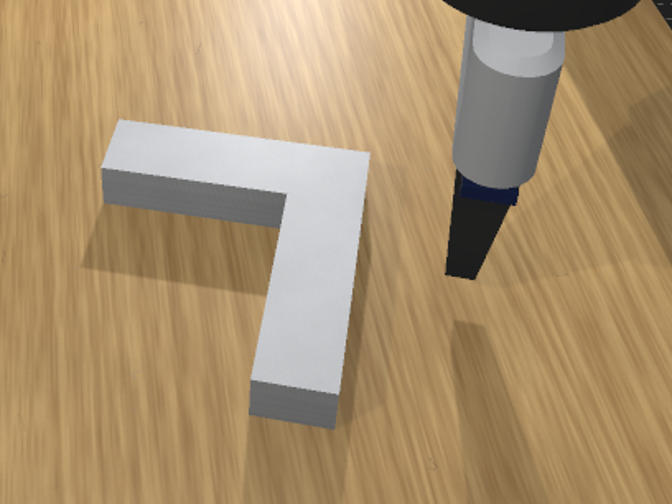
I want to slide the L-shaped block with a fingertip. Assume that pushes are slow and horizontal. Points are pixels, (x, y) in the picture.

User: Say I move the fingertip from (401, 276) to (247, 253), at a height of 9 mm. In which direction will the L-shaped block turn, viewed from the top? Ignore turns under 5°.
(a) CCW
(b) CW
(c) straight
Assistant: b
